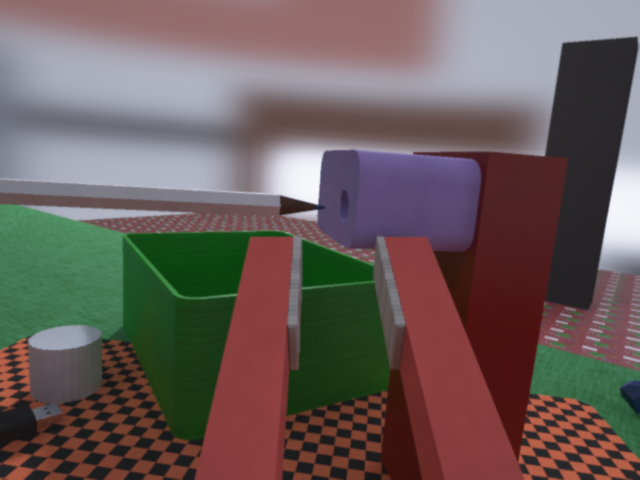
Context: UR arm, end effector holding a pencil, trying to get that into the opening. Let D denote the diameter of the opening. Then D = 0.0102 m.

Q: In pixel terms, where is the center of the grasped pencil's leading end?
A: [325, 207]
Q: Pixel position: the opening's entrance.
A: [343, 205]
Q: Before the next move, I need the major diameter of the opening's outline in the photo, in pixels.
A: 30 px
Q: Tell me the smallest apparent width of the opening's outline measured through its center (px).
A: 9 px
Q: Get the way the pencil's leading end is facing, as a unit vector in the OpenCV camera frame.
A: [0.97, 0.03, 0.24]
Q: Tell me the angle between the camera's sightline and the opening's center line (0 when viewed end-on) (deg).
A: 73°
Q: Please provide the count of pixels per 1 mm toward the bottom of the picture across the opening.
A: 2.9
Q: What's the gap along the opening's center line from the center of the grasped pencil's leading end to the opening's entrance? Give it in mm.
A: 6 mm
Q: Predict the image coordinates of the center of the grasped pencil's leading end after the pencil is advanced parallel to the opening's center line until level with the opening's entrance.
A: [343, 208]
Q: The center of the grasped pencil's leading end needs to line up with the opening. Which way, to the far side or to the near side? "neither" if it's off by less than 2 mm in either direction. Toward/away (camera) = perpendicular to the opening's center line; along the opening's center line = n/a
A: neither
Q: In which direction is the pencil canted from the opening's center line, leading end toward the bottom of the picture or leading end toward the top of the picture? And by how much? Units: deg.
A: 0°
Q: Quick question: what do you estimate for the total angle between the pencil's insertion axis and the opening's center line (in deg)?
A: 0°
